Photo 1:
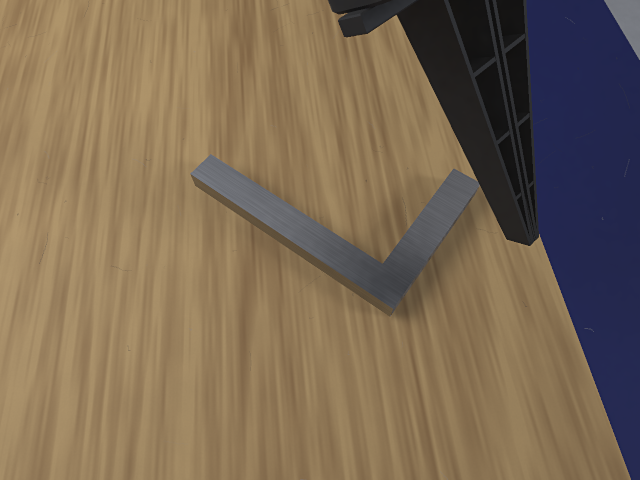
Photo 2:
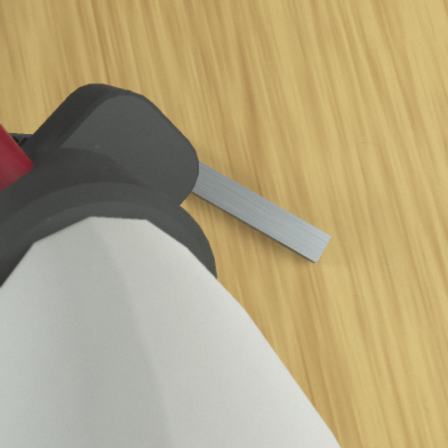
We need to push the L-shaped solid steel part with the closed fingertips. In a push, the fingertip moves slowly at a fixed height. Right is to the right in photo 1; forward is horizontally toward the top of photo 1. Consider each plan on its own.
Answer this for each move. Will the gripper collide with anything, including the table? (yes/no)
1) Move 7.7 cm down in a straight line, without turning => yes
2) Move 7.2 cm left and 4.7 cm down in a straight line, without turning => yes
